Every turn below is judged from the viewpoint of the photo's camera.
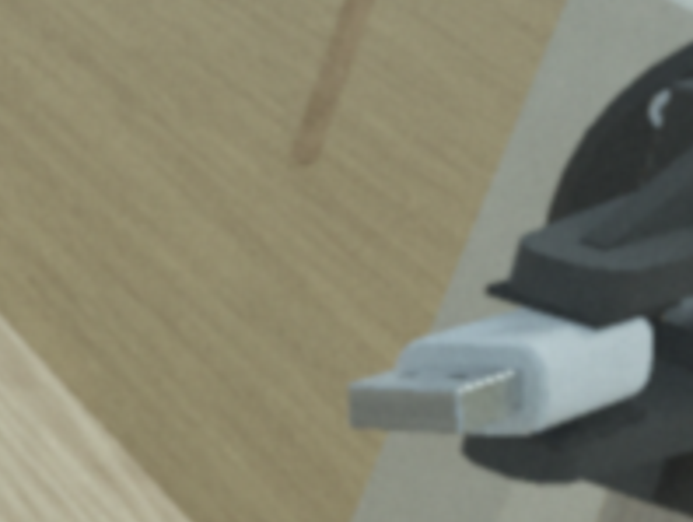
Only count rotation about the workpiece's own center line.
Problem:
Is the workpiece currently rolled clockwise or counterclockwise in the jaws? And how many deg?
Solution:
18 degrees counterclockwise
